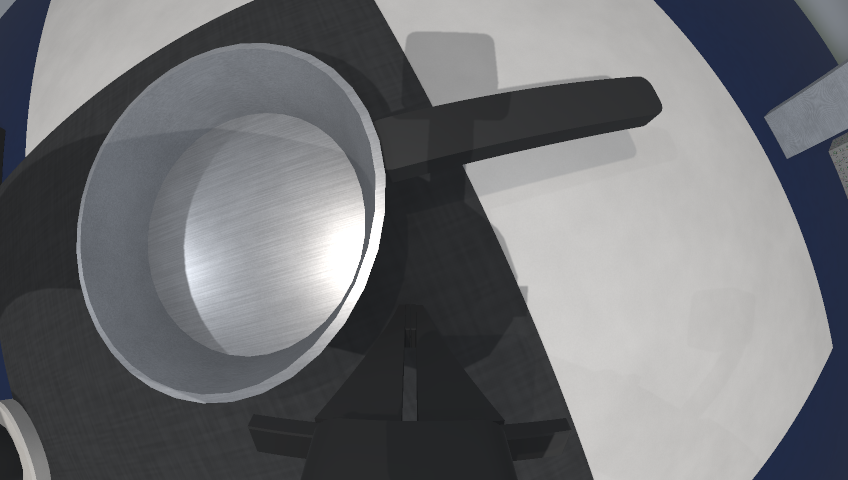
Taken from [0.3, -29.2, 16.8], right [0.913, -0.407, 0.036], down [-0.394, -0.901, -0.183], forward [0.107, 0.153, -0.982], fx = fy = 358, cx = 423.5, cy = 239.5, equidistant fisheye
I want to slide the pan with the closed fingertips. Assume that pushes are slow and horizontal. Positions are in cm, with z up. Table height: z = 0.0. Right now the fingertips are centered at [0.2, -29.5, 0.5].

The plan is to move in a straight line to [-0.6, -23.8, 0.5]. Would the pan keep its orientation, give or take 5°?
No.
